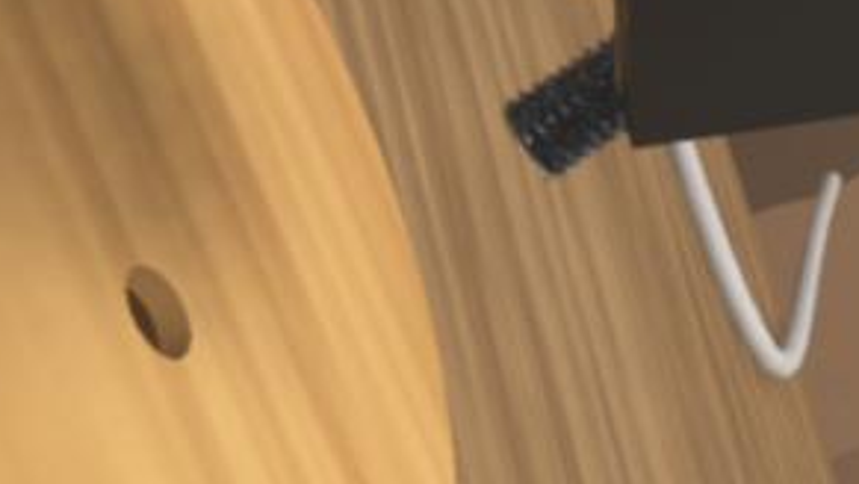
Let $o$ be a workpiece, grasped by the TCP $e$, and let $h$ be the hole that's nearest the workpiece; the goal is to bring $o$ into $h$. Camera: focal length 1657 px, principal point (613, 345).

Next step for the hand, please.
Swing the workpiece's rear end 8° toward the bottom of the picture and 3° toward the viewer, pivoting on its leading end. Then slide it straight in.
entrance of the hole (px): (159, 312)
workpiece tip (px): (526, 142)
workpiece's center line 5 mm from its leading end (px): (593, 99)
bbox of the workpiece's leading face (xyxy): [499, 103, 553, 182]
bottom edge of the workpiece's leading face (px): (552, 182)
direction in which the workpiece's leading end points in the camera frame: [-0.83, 0.51, 0.24]
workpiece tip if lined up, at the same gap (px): (527, 143)
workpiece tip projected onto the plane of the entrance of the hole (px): (159, 312)
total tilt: 9°
